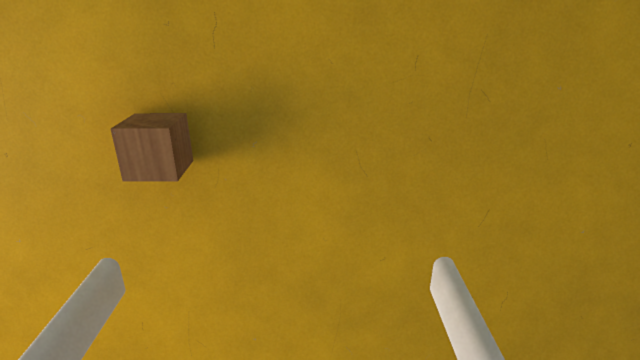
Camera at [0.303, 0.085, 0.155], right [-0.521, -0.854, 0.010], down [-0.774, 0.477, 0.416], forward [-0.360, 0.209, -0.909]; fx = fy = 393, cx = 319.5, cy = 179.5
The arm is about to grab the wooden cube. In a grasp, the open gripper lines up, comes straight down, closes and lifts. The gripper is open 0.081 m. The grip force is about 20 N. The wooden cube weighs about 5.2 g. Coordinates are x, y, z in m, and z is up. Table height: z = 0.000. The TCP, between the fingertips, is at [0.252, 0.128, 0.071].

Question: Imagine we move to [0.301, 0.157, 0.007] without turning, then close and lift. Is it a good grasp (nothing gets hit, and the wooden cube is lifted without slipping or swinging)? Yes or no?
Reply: Yes
